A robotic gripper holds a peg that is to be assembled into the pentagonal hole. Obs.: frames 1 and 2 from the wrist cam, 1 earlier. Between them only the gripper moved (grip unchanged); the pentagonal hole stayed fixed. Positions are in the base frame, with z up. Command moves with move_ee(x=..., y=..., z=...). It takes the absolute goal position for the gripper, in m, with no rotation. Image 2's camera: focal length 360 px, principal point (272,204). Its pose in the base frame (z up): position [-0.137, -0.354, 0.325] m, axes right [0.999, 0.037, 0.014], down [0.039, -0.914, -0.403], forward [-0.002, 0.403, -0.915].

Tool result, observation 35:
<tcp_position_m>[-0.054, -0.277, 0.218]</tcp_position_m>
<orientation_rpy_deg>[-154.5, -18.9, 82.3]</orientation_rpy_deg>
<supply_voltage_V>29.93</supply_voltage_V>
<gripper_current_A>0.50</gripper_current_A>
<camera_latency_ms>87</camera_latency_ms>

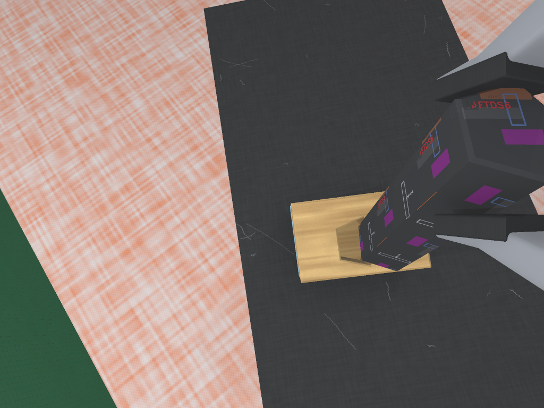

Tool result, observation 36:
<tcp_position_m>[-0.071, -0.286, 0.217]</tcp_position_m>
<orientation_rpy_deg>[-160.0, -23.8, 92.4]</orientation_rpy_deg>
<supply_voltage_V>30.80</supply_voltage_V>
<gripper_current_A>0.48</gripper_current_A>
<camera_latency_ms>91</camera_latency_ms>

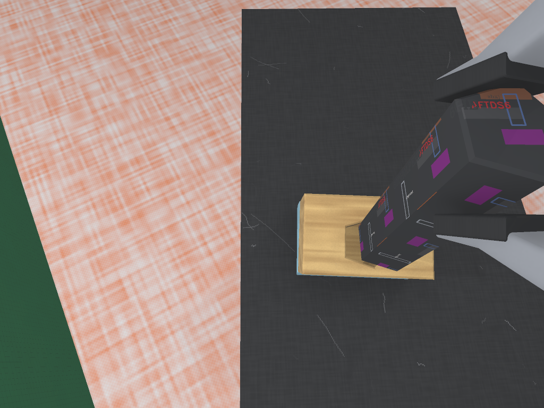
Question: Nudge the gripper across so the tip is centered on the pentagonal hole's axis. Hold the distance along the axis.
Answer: move_ee(x=-0.071, y=-0.284, z=0.218)

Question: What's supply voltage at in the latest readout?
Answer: 30.80 V

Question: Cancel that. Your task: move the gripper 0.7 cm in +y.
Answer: move_ee(x=-0.071, y=-0.279, z=0.217)
